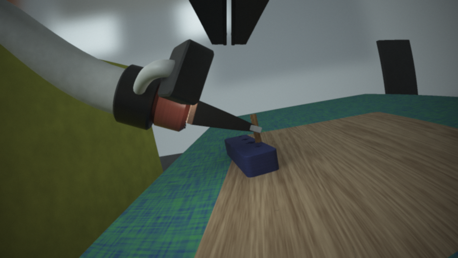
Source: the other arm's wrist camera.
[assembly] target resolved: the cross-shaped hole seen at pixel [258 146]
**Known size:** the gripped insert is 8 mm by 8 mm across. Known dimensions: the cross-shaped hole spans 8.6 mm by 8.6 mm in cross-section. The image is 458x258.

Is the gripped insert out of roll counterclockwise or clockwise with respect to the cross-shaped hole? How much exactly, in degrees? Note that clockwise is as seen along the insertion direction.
Can't tell exactly from this view: probably between 62° clockwise and 15° counterclockwise. I'd look again from closer, or from another side.
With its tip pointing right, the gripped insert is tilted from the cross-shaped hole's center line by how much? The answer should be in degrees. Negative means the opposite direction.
2
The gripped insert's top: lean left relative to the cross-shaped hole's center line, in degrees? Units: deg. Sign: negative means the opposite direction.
2
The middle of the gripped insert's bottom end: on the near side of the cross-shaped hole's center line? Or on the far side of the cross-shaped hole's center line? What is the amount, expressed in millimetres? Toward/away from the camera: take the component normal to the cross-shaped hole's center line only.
Hard to tell from this view: somewhere between 4.0 mm to the far side and 27.0 mm to the far side. I'd look again from closer, or from another side.
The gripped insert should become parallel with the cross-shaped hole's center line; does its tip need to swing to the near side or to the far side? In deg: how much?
Unclear from this view: probably between 13° to the near side and 21° to the far side. A closer look or another angle would help.
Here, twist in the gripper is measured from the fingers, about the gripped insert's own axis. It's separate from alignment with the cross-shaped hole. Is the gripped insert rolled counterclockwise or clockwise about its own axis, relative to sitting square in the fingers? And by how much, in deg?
Unclear from this view: probably between 25° clockwise and 52° counterclockwise. A closer look or another angle would help.
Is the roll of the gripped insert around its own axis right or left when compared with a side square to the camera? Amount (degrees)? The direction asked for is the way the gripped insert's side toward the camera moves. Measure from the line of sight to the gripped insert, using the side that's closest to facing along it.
Unclear from this view: probably between 32° left and 45° right. A closer look or another angle would help.
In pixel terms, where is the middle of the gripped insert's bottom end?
(258, 142)
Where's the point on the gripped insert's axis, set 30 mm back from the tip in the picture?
(254, 119)
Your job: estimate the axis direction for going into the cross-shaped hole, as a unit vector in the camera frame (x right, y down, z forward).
[0.19, 0.97, 0.13]
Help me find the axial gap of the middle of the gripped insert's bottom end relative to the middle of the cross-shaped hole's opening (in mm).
2.4 mm
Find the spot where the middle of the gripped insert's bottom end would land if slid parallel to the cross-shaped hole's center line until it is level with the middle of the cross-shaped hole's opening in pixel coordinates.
(258, 143)
